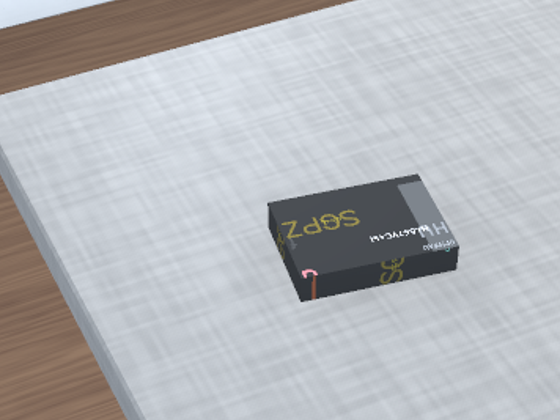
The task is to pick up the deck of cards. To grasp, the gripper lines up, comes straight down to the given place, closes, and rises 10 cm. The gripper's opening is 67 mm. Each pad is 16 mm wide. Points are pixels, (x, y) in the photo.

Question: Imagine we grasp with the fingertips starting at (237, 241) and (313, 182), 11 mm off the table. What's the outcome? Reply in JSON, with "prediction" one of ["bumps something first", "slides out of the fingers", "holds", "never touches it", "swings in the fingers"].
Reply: {"prediction": "slides out of the fingers"}
